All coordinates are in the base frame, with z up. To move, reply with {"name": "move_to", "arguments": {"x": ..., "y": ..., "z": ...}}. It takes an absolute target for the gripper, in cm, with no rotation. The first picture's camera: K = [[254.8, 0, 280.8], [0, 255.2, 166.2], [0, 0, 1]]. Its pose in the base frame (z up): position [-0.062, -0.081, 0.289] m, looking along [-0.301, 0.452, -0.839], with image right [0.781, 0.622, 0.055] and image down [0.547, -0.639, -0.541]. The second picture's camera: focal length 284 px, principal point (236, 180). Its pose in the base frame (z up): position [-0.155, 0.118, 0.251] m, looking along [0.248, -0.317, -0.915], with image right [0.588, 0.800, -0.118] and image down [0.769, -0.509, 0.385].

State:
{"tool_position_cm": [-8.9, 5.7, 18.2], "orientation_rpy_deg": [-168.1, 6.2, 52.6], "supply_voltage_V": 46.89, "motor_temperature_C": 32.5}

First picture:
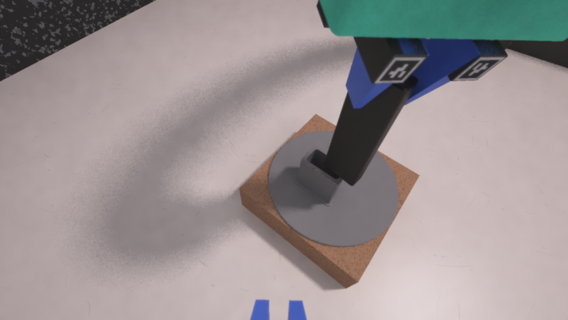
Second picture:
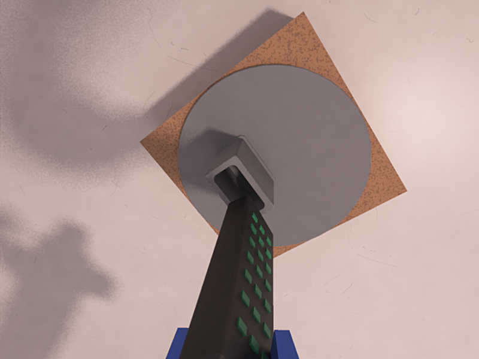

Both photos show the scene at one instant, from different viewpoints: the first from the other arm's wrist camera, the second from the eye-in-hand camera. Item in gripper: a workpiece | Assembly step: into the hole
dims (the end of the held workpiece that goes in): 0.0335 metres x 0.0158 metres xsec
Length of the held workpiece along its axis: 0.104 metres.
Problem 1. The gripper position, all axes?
[-8.9, 5.7, 18.2]
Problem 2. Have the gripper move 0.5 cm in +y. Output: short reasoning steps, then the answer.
Now at [-8.9, 5.7, 18.2]
Move by [0.0, 0.5, 0.0]
x: -8.9 + 0.0 = -8.9
y: 5.7 + 0.5 = 6.2
z: 18.2 + 0.0 = 18.2
Final answer: {"name": "move_to", "arguments": {"x": -8.9, "y": 6.2, "z": 18.2}}
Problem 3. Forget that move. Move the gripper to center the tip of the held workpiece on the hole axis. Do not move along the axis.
{"name": "move_to", "arguments": {"x": -10.6, "y": 5.9, "z": 18.2}}
